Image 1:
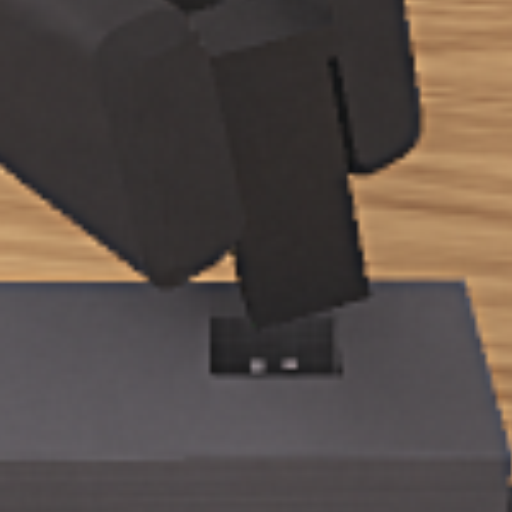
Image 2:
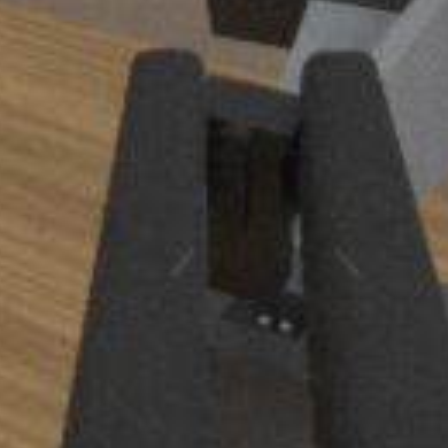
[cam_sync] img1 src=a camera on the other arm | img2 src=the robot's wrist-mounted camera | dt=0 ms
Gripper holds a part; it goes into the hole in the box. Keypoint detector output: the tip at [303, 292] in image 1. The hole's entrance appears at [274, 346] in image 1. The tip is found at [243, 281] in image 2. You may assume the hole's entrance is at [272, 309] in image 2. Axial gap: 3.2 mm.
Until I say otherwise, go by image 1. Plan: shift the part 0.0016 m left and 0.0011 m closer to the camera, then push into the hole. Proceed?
Not yet. Tilt the part's rear end 11.1° right, pivoting on its tip. Roll it 9.8° clockwise, as seen from its rear end. Then make that move, and slide it straight in.
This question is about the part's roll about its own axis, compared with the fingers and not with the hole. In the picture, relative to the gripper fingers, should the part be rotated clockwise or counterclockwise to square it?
It should be rotated counterclockwise.
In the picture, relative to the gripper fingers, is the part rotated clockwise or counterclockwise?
It's rotated clockwise.
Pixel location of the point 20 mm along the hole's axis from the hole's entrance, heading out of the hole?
[284, 54]
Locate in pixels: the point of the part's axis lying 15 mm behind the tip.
[259, 79]
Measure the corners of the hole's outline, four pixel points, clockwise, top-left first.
[208, 317], [334, 316], [343, 376], [211, 377]
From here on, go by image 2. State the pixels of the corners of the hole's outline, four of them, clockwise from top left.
[248, 280], [326, 301], [297, 339], [218, 317]
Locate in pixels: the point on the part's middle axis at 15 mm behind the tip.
[248, 141]
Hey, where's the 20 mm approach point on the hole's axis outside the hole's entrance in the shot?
[236, 111]
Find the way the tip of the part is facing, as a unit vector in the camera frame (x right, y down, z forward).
[0.01, 0.83, 0.56]
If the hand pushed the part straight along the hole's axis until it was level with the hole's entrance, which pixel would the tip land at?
[249, 310]
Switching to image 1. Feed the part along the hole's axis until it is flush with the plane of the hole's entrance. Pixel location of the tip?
[302, 335]
